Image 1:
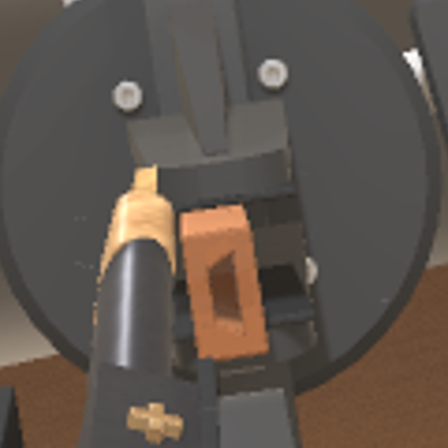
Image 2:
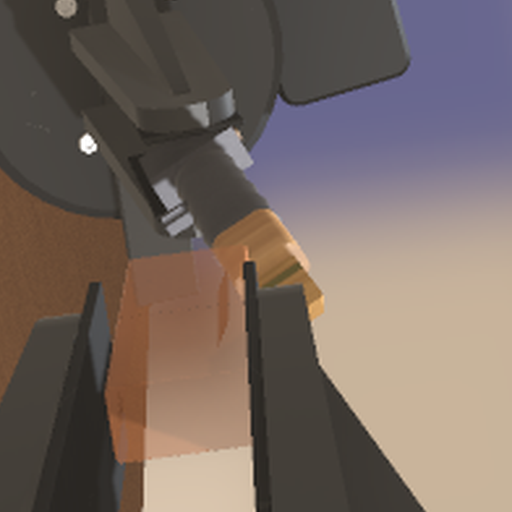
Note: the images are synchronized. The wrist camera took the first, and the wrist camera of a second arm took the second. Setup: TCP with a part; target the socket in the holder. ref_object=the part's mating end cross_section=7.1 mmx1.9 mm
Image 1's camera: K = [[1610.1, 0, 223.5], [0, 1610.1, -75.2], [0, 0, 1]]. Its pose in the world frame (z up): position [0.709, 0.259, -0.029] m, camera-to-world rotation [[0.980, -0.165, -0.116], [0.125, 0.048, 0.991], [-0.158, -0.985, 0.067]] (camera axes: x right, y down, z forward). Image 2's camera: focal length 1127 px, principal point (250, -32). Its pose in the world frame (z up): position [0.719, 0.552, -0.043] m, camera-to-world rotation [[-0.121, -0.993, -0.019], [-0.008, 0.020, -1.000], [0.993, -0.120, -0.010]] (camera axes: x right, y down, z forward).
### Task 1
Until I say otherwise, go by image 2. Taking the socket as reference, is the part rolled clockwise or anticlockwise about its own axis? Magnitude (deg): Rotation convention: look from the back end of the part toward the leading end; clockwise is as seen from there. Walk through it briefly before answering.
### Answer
Across its leading end, its midline runs from (277, 335) to (327, 301)
Matched to the socket, that would run from (273, 325) to (330, 311)
So it's rolled about 22° clockwise
So: 22 degrees clockwise
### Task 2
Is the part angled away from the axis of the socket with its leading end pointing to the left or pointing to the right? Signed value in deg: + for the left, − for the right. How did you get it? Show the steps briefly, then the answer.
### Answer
Leading end at (302, 318)
50 mm back along its center line: (213, 188)
If it were straight, that would be at (279, 168)
The difference has a component of 66.8 px to the left
At about 6.32 px/mm, that's 66.8 / 6.32 = 10.6 mm
Its back end leans asin(10.6 / 50) = 12° that way, so its leading end points to the right
So: -12
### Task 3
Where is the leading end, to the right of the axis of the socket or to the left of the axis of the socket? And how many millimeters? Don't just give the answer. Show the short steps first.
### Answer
Leading end at (302, 318), socket at (191, 280)
Gap along the axis ≈ 1.7 mm
Pushed straight in, it lands at (303, 325)
Its miss has a component of 108.9 px to the right
Scale that way ≈ 8.86 px/mm
Offset = 108.9 / 8.86 = 12.3 mm
So: 12.3 mm right
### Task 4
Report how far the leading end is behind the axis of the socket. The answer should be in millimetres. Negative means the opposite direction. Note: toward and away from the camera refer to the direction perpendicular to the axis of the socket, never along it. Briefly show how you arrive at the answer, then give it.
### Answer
Leading end at (302, 318), socket at (191, 280)
Gap along the axis ≈ 1.7 mm
Pushed straight in, it lands at (303, 325)
Its miss has a component of 51.8 px away from the viewer
Scale that way ≈ 8.28 px/mm
Offset = 51.8 / 8.28 = 6.3 mm
So: 6.3
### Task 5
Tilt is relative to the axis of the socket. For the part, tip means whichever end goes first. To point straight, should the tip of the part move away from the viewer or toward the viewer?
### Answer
away
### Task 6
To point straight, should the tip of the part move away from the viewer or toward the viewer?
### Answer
away
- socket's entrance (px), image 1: (225, 295)
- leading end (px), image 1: (139, 195)
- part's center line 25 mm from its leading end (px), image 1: (134, 288)
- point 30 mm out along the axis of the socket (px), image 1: (235, 356)
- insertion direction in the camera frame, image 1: [-0.03, 0.05, 1.00]
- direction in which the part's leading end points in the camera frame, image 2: [0.24, 0.11, -0.97]
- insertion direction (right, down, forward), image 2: [0.03, 0.17, -0.99]
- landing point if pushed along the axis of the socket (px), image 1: (140, 193)
